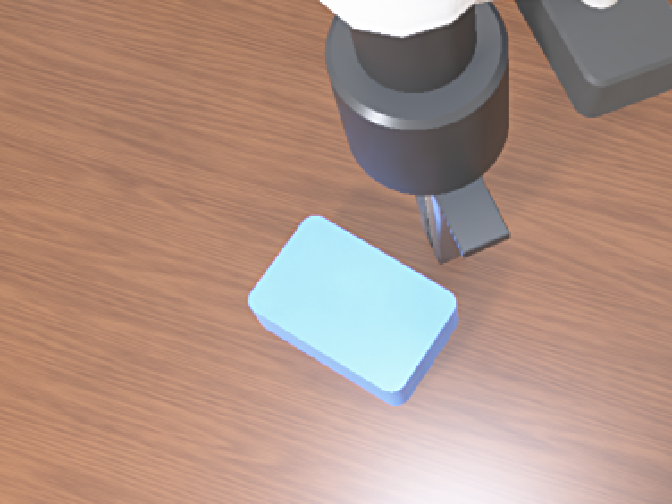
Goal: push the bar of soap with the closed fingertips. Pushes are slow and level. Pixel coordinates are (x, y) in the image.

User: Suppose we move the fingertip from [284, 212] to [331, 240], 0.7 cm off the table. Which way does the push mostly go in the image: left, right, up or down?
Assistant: right

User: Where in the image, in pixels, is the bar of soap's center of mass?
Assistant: [355, 310]

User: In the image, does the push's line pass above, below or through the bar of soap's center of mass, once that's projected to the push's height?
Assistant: Above it

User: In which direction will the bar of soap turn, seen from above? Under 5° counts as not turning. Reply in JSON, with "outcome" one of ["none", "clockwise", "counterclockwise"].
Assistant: {"outcome": "clockwise"}
